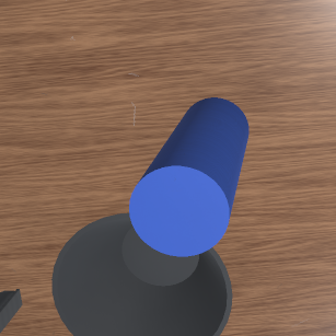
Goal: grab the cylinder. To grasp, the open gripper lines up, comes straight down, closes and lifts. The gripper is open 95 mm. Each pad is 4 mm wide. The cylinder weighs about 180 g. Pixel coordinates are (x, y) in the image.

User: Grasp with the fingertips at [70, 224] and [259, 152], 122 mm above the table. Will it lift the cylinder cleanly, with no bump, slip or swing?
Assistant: No.
